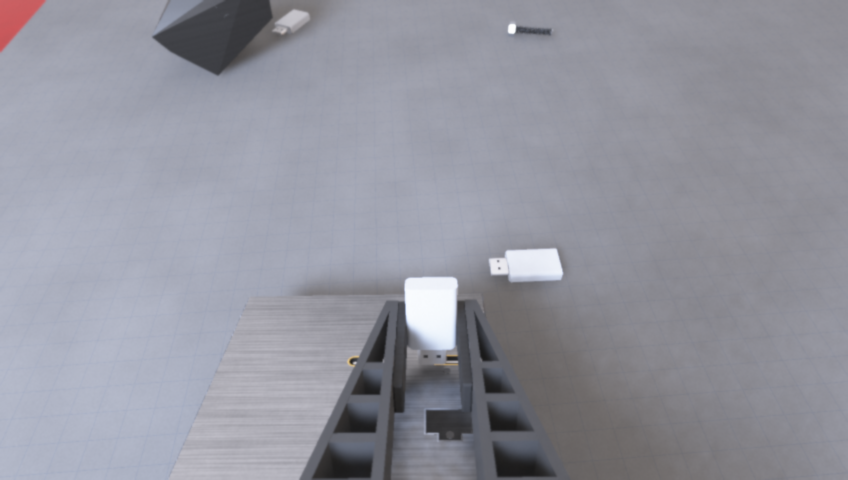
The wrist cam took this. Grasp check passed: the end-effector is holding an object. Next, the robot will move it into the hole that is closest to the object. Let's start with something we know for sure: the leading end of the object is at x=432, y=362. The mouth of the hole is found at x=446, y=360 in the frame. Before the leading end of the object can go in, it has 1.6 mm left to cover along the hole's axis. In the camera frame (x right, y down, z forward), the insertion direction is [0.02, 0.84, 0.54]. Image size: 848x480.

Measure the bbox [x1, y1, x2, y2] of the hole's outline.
[431, 356, 461, 364]

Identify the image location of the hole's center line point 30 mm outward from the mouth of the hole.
x=446, y=278

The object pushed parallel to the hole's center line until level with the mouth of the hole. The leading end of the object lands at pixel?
x=432, y=366

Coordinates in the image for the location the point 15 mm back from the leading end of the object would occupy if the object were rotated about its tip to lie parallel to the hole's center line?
x=431, y=322

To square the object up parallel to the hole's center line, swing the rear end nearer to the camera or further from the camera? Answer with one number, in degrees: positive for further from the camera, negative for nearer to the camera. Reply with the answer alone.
-3

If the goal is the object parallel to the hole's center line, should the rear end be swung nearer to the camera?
Yes

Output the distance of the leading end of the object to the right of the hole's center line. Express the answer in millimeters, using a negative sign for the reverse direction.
-4.2

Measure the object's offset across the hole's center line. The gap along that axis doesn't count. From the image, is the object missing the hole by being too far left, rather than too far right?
Yes

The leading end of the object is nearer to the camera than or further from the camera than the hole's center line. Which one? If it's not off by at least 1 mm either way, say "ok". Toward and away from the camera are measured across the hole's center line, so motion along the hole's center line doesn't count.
Nearer

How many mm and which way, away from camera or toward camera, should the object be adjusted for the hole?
2.3 mm away from the camera.
